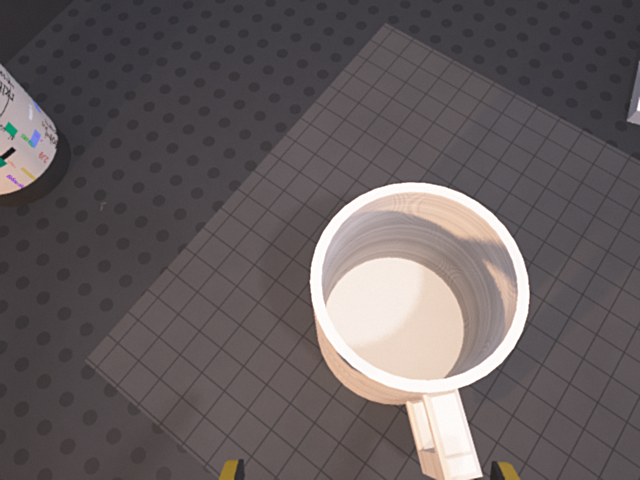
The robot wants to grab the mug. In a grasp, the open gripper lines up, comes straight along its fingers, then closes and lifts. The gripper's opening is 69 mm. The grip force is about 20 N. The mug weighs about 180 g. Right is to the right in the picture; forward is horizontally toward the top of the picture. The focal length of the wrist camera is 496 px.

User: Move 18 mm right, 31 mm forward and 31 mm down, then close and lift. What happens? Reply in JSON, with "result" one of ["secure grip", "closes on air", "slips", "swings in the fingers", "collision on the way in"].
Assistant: {"result": "secure grip"}

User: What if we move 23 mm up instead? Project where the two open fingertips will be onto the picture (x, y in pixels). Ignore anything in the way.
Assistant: [229, 473] and [519, 475]

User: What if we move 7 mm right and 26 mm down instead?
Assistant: [277, 461] and [486, 463]

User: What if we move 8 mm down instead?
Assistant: [249, 465] and [481, 467]

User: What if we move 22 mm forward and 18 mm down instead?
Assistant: [256, 390] and [465, 391]

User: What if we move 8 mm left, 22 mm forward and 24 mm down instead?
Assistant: [237, 392] and [438, 393]

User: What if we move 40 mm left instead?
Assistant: [102, 466] and [346, 468]
